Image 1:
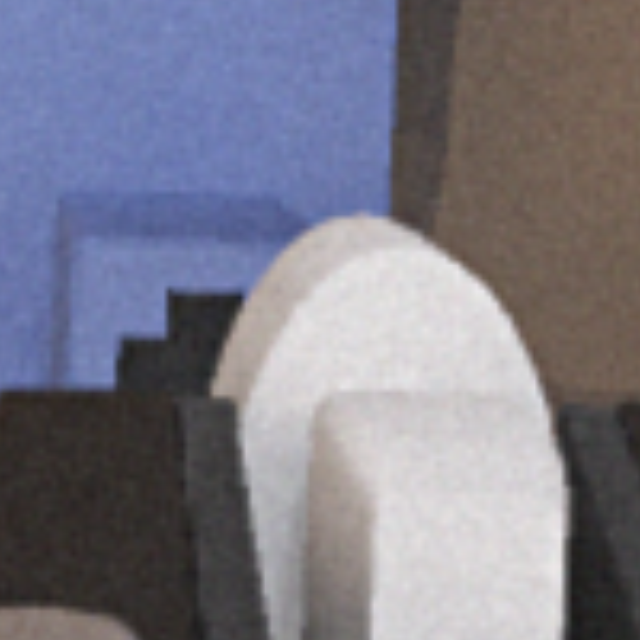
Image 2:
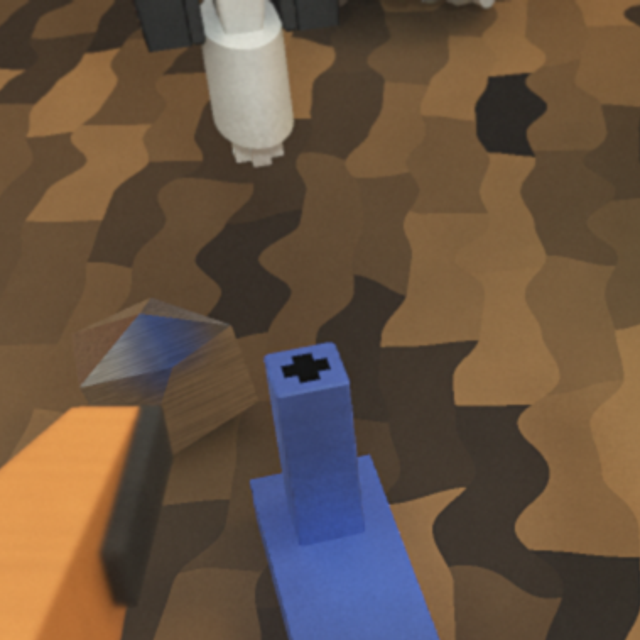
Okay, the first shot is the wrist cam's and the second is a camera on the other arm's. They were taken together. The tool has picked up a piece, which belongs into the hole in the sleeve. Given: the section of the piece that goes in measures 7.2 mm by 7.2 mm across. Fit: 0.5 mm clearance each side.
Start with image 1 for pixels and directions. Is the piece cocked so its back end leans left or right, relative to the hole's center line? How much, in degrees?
0 deg

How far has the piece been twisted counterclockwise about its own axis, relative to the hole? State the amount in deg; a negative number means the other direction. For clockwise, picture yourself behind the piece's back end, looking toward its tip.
0

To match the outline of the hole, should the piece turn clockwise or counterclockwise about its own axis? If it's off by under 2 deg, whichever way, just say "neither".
neither

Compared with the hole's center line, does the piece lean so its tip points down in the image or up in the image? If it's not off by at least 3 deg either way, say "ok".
ok

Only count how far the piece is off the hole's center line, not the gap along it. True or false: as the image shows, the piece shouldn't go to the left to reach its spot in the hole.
False

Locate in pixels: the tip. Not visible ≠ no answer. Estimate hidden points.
[337, 476]

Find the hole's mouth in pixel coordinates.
[202, 377]

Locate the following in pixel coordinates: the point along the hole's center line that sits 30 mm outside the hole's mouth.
[243, 459]

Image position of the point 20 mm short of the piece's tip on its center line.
[389, 556]

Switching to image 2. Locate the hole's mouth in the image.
[305, 367]

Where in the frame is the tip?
[258, 155]

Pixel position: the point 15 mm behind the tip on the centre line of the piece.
[245, 60]

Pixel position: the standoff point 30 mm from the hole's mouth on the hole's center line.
[285, 214]

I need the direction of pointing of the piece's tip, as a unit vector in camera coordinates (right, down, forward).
[0.02, 0.73, 0.68]

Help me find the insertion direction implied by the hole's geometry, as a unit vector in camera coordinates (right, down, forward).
[0.02, 0.73, 0.68]

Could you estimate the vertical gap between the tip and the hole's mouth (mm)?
41.2

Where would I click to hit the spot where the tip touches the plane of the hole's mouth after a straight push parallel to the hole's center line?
[290, 373]

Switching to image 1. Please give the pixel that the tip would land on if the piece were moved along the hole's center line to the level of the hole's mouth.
[263, 361]
